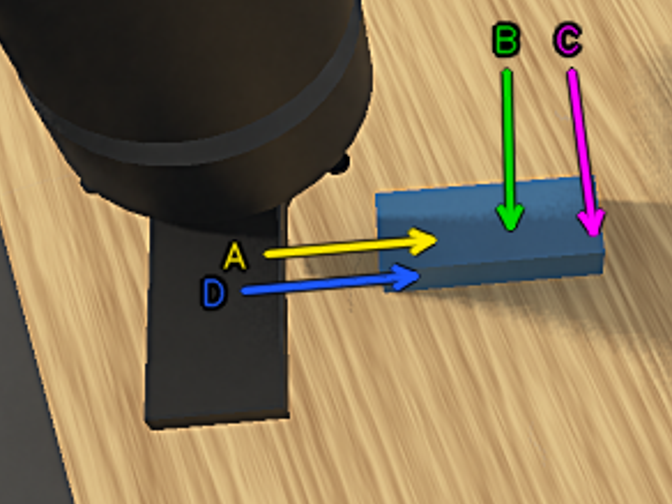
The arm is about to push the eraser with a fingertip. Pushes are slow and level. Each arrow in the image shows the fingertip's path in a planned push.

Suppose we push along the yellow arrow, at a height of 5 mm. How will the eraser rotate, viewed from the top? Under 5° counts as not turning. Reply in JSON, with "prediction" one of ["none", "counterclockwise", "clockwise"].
{"prediction": "none"}

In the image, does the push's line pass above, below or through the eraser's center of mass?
Through it
